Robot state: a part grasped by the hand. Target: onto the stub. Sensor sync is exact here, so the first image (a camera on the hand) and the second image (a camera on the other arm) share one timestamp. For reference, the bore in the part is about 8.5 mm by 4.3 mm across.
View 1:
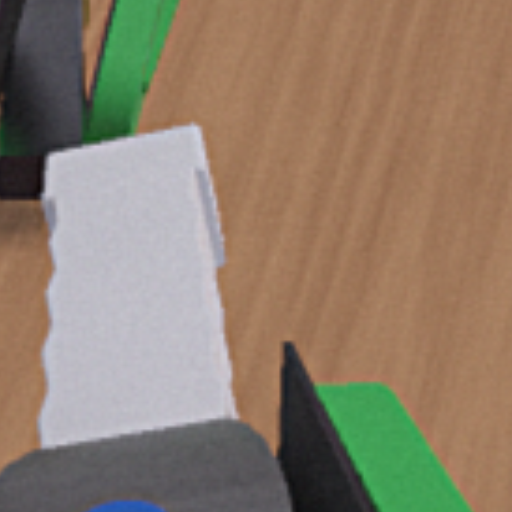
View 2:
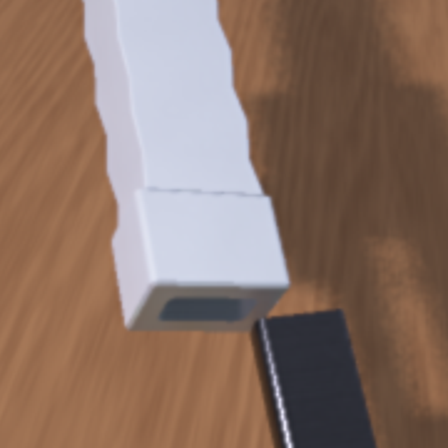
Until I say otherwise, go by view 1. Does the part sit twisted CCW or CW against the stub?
It sits twisted 12° CCW.
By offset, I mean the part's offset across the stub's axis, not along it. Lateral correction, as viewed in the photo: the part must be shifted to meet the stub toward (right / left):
Left
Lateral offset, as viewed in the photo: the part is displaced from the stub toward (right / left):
Right
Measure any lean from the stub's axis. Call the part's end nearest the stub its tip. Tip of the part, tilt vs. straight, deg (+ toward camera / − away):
3°
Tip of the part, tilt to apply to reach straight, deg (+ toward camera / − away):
-3°
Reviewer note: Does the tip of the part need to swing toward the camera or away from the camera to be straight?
The tip needs to swing 3° away from the camera.
